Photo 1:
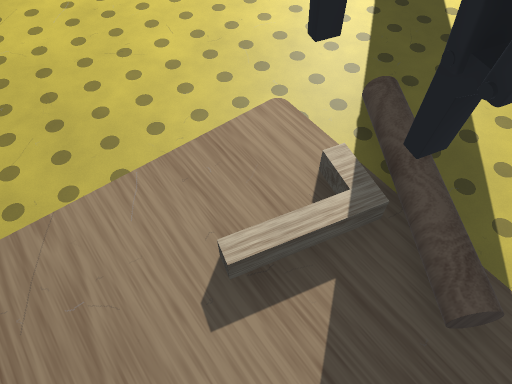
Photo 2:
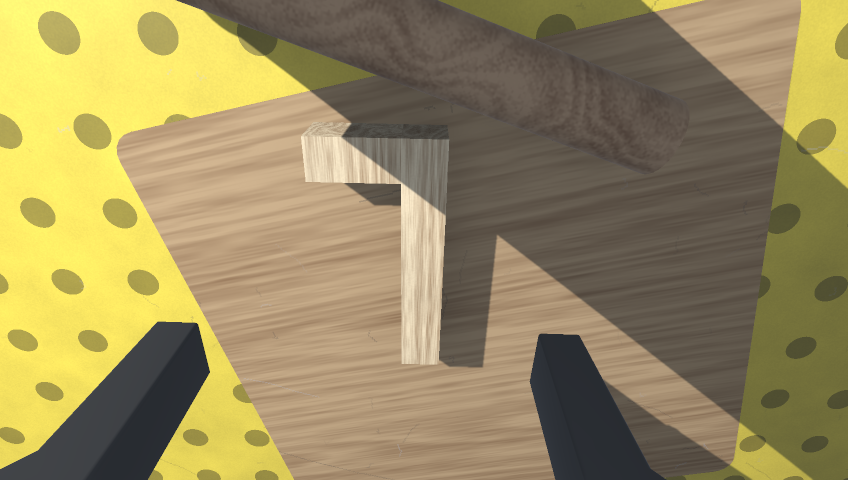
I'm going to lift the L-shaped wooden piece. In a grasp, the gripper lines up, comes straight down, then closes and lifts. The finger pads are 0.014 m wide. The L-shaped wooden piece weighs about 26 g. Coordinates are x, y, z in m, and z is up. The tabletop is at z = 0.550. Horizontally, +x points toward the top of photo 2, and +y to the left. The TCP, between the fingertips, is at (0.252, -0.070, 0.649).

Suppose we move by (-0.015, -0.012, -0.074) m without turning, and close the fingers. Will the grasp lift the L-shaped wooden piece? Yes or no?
No
